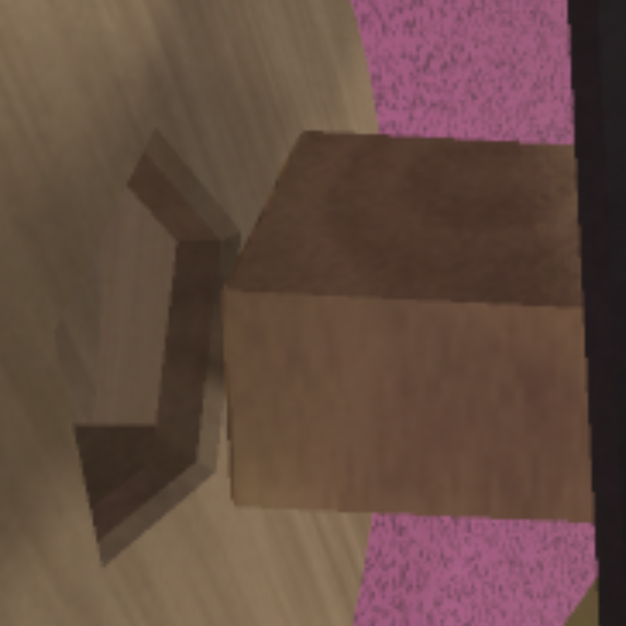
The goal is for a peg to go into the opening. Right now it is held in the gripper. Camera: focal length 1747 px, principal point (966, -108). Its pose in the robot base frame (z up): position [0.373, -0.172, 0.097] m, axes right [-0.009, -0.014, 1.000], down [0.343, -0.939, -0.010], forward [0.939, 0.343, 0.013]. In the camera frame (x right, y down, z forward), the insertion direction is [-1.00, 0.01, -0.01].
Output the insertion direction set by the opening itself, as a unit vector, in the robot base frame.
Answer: [0.00, 0.00, -1.00]

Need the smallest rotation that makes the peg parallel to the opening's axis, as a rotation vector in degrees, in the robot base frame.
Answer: [-3, -3, 0]

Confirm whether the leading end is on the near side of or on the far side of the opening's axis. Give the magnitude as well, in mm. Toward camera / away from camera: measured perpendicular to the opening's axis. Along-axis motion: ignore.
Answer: far side, 3 mm

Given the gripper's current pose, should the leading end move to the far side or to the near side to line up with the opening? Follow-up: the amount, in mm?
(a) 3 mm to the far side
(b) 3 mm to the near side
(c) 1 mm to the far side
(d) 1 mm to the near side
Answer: b

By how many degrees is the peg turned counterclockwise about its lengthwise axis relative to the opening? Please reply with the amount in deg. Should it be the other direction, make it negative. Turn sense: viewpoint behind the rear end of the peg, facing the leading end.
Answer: -5

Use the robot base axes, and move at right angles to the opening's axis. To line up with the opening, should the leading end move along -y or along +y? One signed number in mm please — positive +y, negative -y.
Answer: -2

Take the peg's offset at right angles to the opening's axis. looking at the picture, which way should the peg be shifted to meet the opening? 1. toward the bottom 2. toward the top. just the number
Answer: 1

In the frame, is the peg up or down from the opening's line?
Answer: It's up from the line in the frame.

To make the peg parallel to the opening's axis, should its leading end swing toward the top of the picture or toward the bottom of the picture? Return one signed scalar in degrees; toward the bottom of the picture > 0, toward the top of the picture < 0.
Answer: 3

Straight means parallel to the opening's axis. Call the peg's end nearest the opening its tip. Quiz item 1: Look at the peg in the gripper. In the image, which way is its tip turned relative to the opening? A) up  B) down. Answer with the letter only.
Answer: A

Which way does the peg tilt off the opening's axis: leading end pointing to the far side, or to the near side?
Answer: near side

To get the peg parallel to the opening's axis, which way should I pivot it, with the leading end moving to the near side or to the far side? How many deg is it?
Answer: far side, 2°

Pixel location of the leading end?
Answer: (282, 319)

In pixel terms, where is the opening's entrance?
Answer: (160, 342)

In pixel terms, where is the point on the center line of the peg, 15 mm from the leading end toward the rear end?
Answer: (511, 330)

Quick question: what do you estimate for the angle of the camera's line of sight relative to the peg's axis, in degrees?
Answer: 72°

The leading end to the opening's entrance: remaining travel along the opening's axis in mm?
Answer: 7 mm

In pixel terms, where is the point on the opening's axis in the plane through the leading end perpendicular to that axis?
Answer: (265, 341)

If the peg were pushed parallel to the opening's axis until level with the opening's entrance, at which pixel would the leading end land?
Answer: (179, 320)

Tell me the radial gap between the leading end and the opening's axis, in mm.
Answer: 3 mm
